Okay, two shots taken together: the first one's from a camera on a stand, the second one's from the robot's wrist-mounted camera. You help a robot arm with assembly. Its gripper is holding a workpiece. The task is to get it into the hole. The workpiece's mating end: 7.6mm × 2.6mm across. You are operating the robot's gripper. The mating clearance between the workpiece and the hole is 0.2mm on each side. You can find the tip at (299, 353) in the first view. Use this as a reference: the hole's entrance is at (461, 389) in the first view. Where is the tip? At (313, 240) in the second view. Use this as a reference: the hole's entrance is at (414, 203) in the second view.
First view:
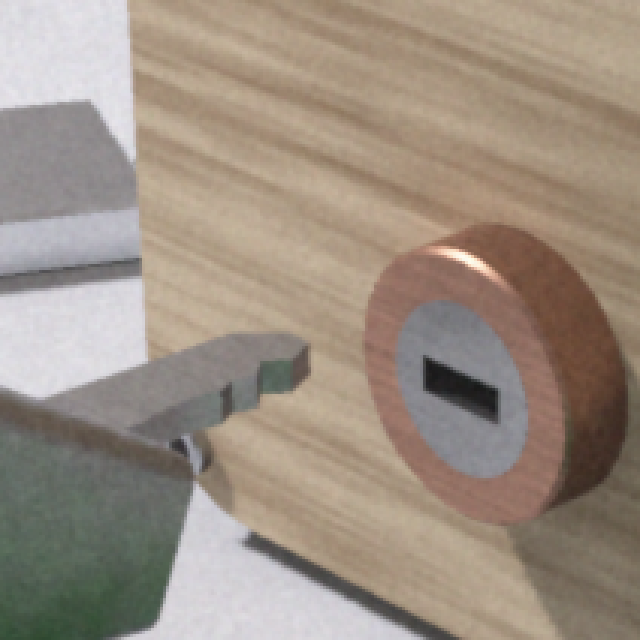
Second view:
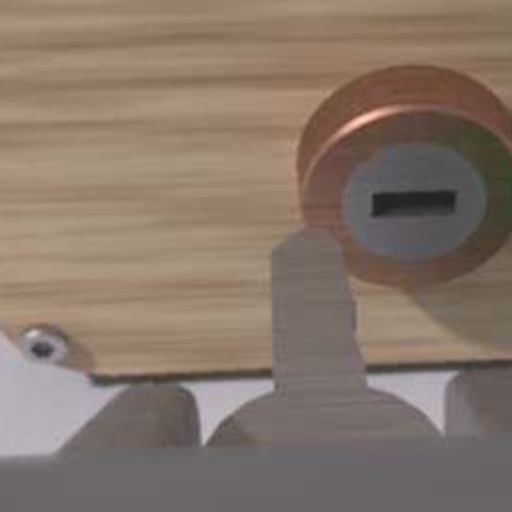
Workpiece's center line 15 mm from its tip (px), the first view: (135, 412)
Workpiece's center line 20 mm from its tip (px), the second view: (321, 396)
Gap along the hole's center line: 6.9 mm
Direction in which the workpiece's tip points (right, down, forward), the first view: [0.65, -0.33, 0.68]
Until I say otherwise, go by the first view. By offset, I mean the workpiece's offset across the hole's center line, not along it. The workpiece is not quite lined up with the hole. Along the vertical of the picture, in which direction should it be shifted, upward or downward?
Downward
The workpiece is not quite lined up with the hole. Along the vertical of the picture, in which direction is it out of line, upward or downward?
Upward
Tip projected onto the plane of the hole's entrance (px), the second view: (309, 191)
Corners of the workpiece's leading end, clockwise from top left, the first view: (288, 331), (309, 341), (310, 374), (289, 364)
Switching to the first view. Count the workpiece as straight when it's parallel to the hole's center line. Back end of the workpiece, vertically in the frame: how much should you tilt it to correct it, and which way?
2°, down
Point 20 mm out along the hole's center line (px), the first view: (252, 480)
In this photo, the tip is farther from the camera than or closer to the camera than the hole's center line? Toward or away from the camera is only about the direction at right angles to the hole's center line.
Farther
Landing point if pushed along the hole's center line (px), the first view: (369, 325)
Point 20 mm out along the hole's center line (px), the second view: (434, 353)
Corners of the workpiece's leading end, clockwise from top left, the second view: (299, 228), (325, 227), (326, 251), (301, 252)
